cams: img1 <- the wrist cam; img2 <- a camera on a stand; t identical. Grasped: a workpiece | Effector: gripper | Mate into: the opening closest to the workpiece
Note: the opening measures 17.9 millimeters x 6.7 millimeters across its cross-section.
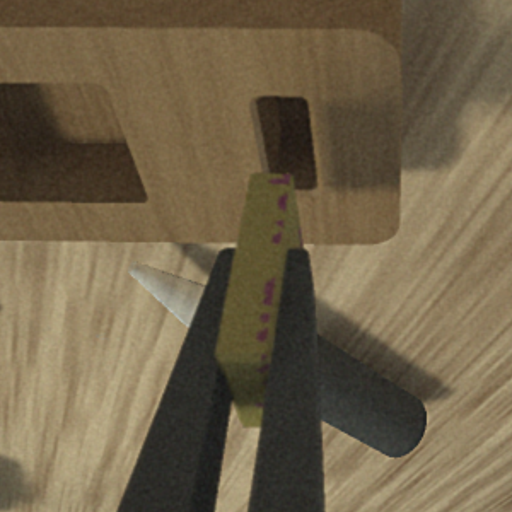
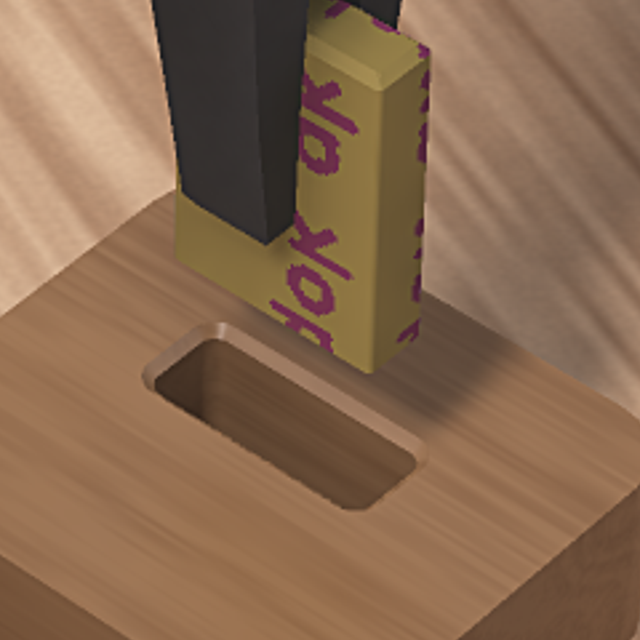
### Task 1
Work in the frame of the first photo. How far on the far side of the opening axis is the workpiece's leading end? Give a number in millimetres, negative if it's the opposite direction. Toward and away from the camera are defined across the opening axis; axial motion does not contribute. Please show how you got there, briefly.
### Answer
The first photo: tip at (279, 213), opening at (288, 150)
The second photo: tip at (295, 302), opening at (284, 415)
Let g be the gap along the axis, d the offset away from the first photo's camera, and s the offset to the right in the first photo
s ≈ 0.2 mm
In the first photo it looks 8.0 mm out along the axis: 0.73 g + 0.69 d = 8.0
In the second photo it looks 7.1 mm out along the axis: 0.72 g - 0.55 d + 0.43 s = 7.1
Solving: g = 10.3 mm, d = 0.7 mm
So: 0.7

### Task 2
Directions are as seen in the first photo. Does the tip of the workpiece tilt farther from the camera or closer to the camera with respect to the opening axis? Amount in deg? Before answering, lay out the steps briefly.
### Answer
If it were straight, the workpiece would be seen about 51° from end-on
It's seen about 51° from end-on
Its rear end leans 51 - 51 = 0°
So: 0°
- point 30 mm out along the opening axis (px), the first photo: (257, 350)
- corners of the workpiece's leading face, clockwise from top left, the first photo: (255, 172), (289, 172), (301, 250), (271, 249)
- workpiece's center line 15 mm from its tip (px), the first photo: (264, 316)
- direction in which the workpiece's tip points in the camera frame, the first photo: [0.02, -0.75, 0.66]
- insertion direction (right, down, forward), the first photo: [0.02, -0.75, 0.66]
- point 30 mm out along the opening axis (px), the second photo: (291, 62)
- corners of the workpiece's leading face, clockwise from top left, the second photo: (183, 264), (225, 232), (409, 342), (368, 375)
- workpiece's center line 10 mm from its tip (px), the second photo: (298, 185)
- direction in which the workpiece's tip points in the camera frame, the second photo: [0.04, 0.73, 0.68]
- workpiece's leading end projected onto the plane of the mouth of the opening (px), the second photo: (293, 420)
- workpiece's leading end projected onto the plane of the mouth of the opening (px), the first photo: (288, 153)
